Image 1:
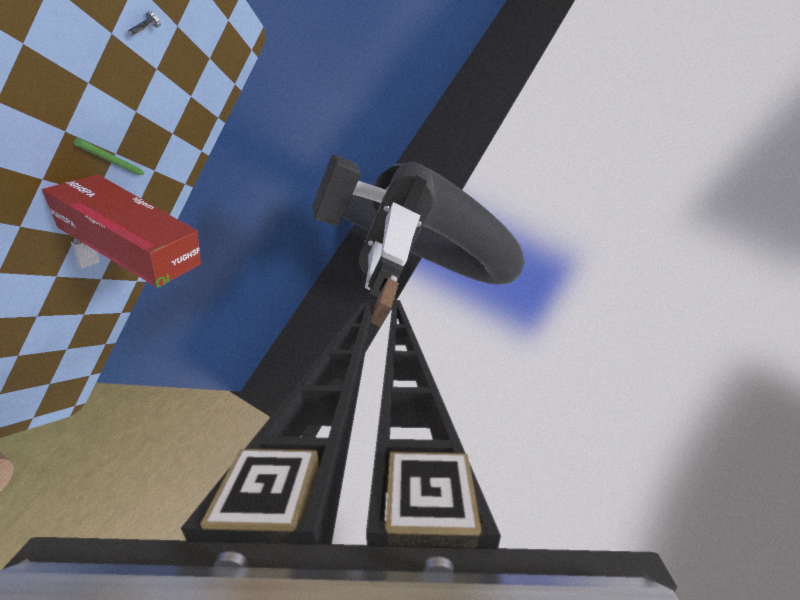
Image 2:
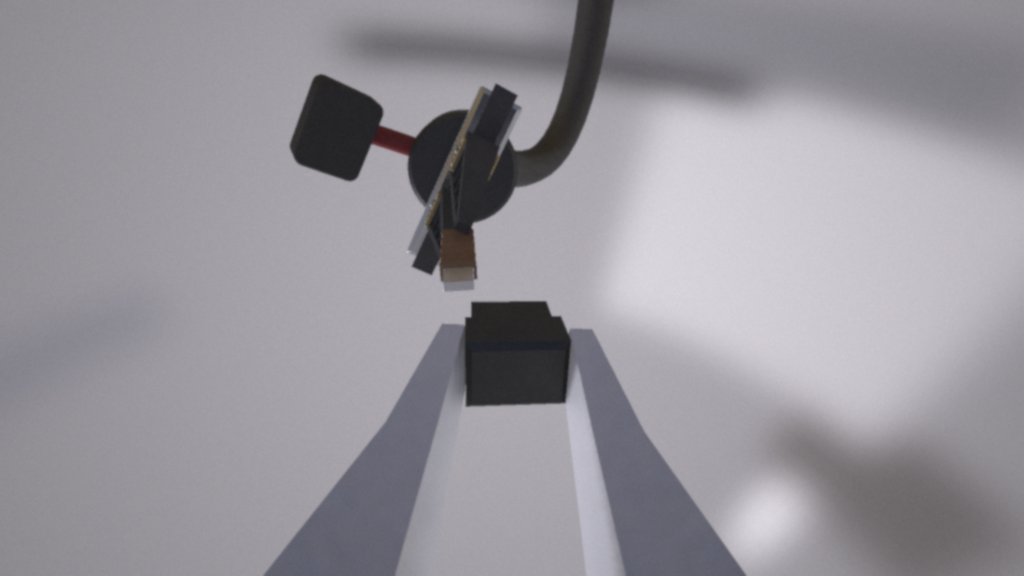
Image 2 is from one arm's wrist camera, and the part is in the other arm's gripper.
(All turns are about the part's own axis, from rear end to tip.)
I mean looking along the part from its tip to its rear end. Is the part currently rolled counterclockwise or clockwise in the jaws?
counterclockwise
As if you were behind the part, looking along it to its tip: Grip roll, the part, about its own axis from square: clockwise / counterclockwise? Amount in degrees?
28.6 degrees clockwise
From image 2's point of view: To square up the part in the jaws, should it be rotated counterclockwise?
no
